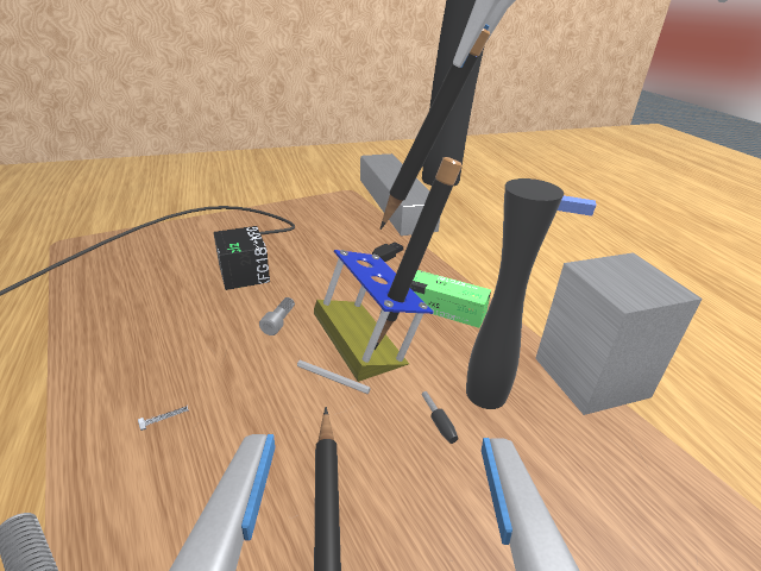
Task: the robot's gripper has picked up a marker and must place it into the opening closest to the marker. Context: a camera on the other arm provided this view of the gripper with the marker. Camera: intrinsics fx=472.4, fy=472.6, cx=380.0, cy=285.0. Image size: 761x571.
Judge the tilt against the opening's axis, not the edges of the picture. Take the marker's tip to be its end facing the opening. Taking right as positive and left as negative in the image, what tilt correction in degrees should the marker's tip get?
5°

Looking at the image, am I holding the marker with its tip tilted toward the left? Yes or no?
Yes

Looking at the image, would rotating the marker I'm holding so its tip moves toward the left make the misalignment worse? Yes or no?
Yes

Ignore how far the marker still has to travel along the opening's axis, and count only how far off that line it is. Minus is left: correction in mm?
-2.0 mm

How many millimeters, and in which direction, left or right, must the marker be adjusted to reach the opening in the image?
2.0 mm, left

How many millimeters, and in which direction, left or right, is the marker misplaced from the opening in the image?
2.0 mm, right

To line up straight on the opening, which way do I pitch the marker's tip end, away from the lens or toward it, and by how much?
Toward the lens, 9°
